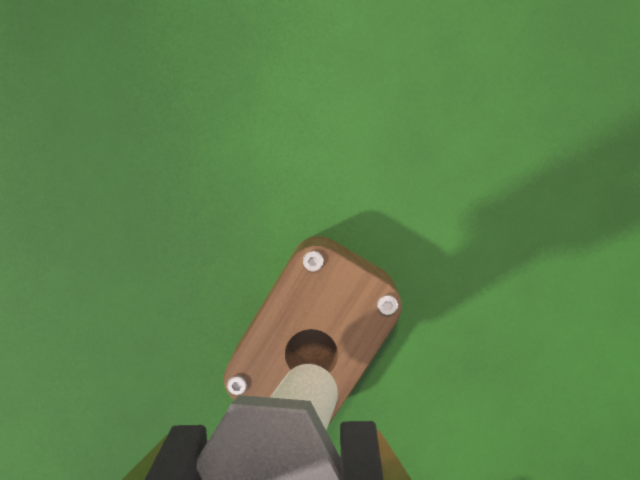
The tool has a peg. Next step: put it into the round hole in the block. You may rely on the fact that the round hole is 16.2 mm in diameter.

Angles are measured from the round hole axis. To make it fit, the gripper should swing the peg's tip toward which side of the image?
Left
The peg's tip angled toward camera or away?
away
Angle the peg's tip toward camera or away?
toward
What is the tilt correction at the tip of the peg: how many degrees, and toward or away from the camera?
7° toward the camera
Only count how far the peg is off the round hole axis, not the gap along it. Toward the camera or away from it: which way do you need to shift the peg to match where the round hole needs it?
Toward
